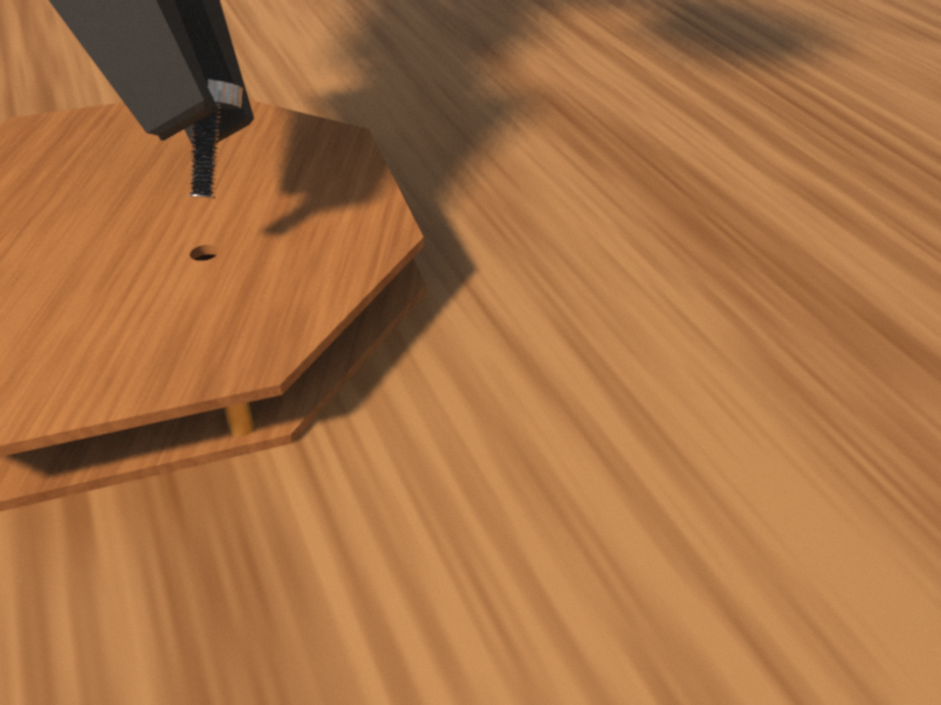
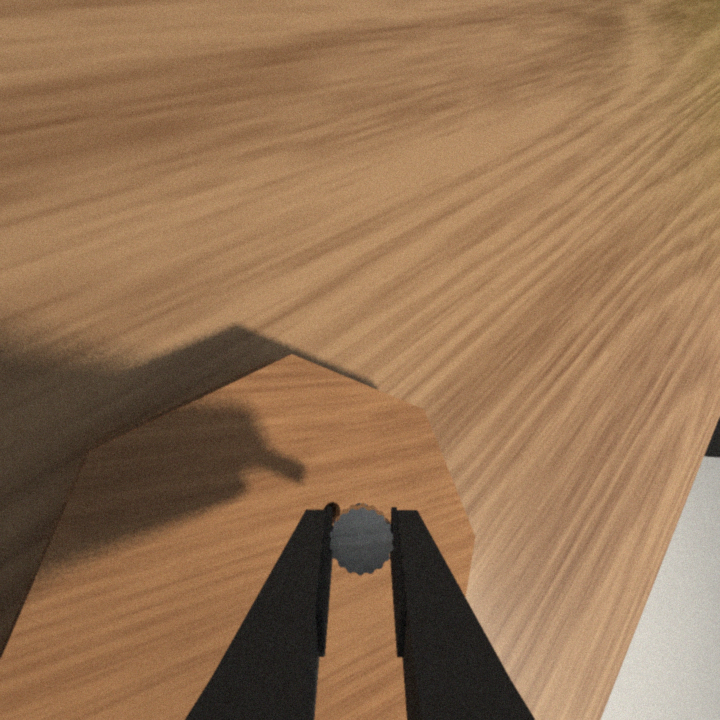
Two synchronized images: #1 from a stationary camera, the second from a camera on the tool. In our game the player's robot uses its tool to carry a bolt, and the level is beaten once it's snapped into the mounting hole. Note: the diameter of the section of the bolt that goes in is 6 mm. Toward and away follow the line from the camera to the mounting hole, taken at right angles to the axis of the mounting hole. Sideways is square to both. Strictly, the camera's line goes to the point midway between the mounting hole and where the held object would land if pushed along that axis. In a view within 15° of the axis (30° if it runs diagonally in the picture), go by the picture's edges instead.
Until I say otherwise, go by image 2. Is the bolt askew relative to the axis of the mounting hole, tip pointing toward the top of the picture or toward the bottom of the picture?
up
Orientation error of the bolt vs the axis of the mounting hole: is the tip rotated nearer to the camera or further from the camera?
further
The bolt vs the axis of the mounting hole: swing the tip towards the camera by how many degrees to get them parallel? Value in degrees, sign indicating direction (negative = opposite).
32
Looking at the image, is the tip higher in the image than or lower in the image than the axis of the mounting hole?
higher
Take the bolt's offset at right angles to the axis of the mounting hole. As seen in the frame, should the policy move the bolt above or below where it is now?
Below
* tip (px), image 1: (201, 197)
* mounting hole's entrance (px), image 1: (204, 252)
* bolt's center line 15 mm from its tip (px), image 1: (205, 127)
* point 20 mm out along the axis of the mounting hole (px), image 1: (185, 176)
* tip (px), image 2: (361, 513)
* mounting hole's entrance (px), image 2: (331, 513)
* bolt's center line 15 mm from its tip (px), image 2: (361, 529)
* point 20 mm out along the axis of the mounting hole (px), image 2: (369, 528)
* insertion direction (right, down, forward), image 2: [-0.56, 0.09, 0.82]
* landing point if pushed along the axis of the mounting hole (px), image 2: (333, 502)
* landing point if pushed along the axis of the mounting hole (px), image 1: (215, 255)
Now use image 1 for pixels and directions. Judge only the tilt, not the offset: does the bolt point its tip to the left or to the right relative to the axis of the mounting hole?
left
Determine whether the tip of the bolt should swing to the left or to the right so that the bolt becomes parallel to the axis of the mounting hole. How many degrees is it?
right, 16°
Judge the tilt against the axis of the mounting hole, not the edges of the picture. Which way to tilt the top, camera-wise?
Toward the camera.
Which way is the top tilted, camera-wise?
Away from the camera.
